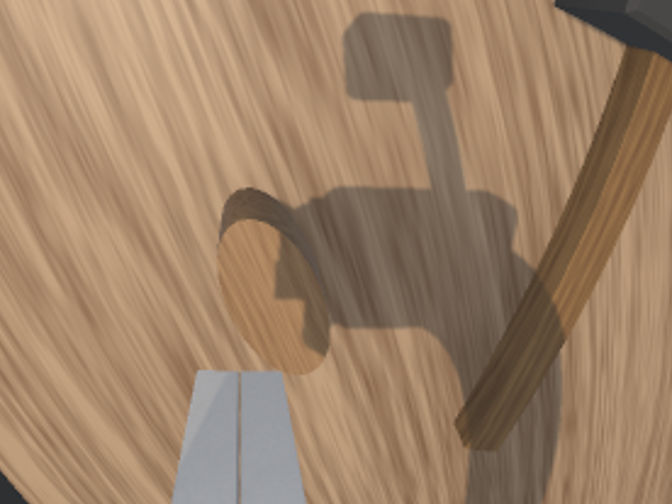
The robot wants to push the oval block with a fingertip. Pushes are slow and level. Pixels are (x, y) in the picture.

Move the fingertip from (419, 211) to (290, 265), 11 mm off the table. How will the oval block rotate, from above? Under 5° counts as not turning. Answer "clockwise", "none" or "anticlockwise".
none
